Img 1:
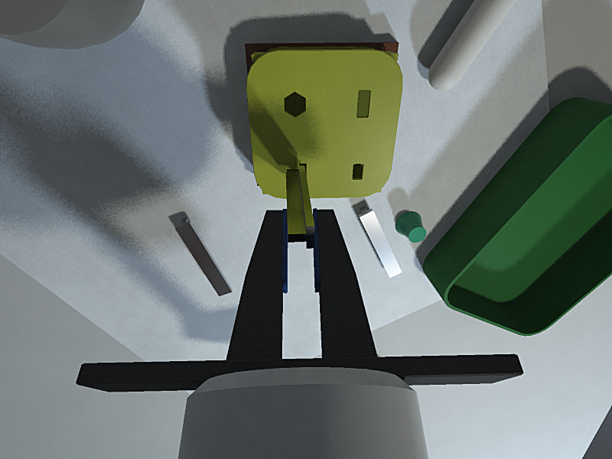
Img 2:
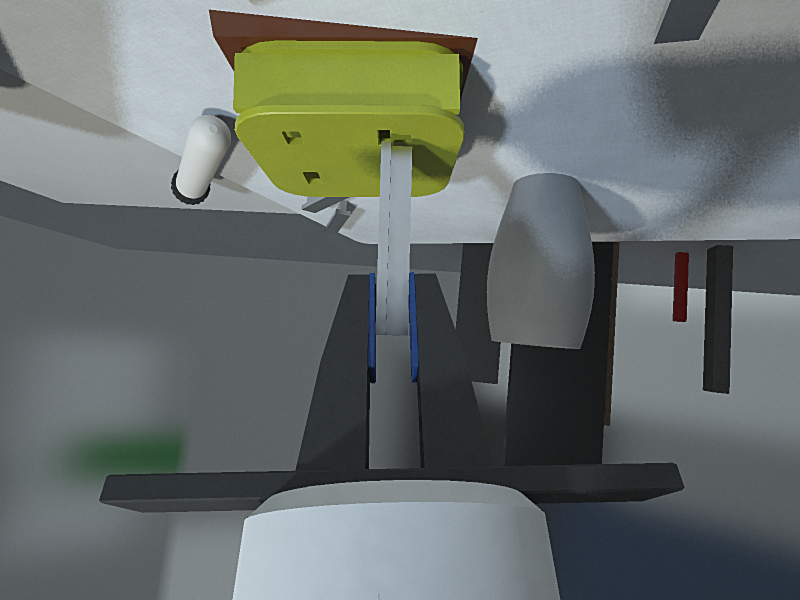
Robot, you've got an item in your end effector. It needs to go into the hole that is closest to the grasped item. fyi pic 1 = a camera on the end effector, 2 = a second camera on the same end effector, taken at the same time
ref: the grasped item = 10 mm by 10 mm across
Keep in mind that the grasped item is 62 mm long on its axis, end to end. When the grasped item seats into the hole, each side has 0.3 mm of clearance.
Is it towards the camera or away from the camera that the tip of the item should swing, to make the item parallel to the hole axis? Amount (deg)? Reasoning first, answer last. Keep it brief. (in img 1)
If it were straight, the item would be seen about 22° from end-on
It's seen about 23° from end-on
Its back end leans 23 - 22 = 1° away from the camera, so its tip points towards the camera
Answer: 1° away

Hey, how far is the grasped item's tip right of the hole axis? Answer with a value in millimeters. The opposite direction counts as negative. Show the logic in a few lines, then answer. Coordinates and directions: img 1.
Tip at (295, 174), hole at (296, 172)
Gap along the axis ≈ 3.3 mm
Pushed straight in, it lands at (295, 172)
Its miss has a component of 1.2 px left
Scale that way ≈ 1.84 px/mm
Offset = 1.2 / 1.84 = 0.7 mm
Answer: -0.7

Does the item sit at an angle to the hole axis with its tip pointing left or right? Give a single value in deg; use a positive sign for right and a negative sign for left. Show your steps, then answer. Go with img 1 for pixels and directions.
Tip at (295, 174)
50 mm back along its center line: (299, 222)
If it were straight, that would be at (295, 221)
The difference has a component of 3.8 px right
At about 2.46 px/mm, that's 3.8 / 2.46 = 1.5 mm
Its back end leans asin(1.5 / 50) = 2° that way, so its tip points left
Answer: -2
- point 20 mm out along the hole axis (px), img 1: (296, 188)
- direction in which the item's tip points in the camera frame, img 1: [-0.06, -0.53, 0.85]
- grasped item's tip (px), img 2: (396, 148)
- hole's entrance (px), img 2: (395, 138)
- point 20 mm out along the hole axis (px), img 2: (395, 197)
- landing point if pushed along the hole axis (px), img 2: (396, 139)

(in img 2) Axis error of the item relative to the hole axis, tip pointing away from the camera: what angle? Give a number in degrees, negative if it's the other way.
0
